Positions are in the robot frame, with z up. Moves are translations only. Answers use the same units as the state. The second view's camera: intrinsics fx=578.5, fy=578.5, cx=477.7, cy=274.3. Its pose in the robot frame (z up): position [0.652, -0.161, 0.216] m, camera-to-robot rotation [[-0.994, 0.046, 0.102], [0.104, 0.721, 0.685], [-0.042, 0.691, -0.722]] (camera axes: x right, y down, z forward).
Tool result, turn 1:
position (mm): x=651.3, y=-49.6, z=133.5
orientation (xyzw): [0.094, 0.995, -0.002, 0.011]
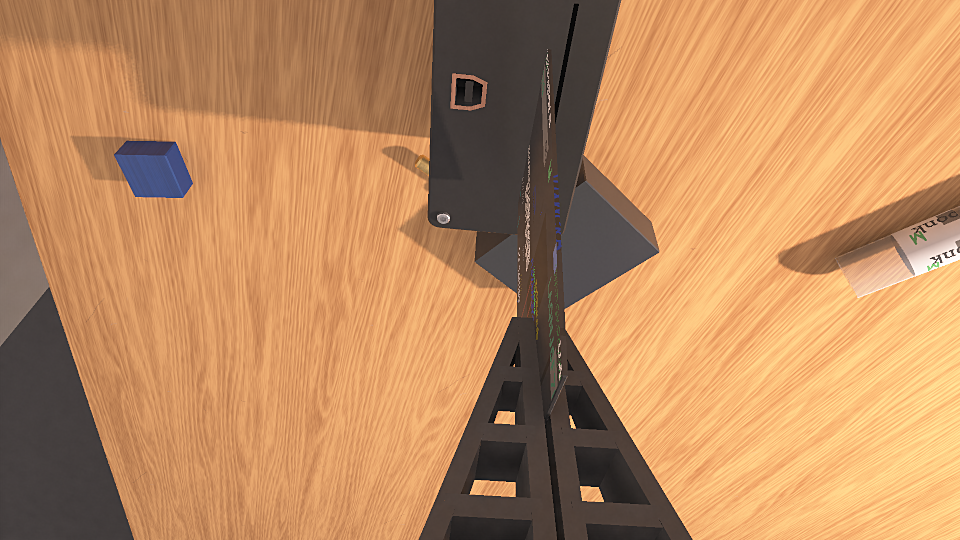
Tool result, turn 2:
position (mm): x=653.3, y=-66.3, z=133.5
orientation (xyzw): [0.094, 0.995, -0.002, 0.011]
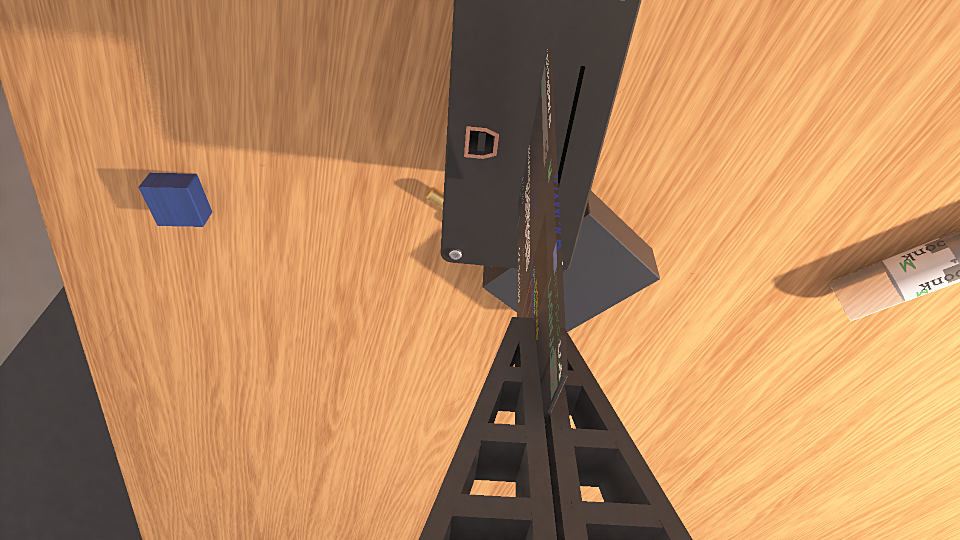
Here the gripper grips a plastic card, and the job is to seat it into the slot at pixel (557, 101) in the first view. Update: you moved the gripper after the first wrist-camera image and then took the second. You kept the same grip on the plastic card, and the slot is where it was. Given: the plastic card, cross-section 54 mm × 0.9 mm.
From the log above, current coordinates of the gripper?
x=653.3, y=-66.3, z=133.5

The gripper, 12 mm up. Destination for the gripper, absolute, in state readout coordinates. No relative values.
x=653.3, y=-66.3, z=145.5

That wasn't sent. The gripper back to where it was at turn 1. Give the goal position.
x=651.3, y=-49.6, z=133.5
